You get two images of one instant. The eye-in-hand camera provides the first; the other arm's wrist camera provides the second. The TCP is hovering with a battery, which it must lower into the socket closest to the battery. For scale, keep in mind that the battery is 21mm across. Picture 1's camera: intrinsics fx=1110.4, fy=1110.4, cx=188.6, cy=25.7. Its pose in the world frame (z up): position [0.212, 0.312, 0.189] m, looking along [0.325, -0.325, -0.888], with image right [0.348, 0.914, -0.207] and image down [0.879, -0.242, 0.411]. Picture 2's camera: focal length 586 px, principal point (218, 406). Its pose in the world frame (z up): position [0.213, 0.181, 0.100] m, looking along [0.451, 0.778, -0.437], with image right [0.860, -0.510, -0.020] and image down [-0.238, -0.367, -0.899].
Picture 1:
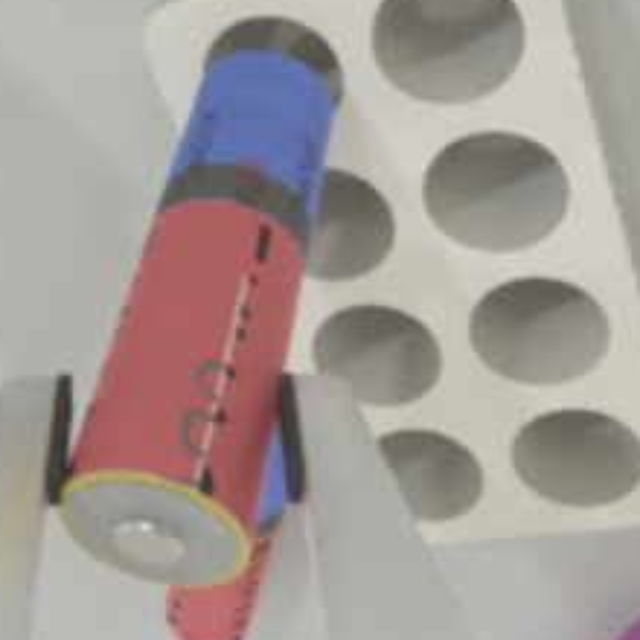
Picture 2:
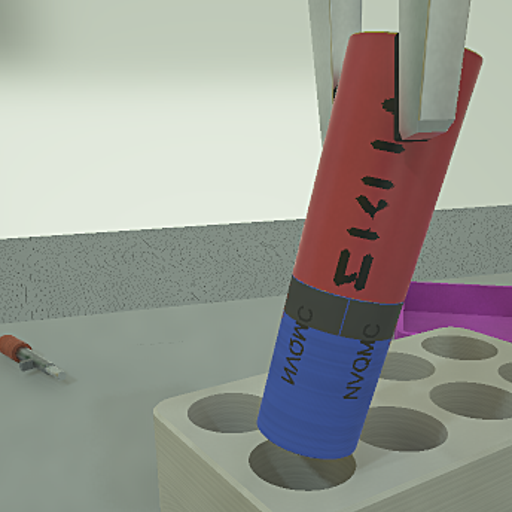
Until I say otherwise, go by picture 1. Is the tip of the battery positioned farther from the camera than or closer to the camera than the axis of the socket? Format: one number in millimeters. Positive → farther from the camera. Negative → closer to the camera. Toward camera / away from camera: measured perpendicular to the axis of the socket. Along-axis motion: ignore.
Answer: 1
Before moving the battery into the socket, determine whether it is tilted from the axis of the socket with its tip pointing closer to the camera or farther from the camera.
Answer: closer
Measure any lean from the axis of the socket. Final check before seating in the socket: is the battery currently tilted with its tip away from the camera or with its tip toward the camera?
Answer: It is tilted with its tip 12° toward the camera.
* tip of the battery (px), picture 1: (265, 103)
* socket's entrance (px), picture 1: (272, 80)
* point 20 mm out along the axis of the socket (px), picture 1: (252, 145)
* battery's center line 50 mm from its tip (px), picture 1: (193, 374)
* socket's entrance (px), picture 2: (301, 460)
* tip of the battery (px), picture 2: (305, 433)
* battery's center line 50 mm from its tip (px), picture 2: (377, 180)
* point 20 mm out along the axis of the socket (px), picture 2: (306, 373)
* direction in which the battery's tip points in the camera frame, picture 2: [-0.18, 0.89, 0.42]
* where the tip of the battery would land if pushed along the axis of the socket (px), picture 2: (304, 460)
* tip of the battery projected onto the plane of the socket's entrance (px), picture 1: (271, 84)
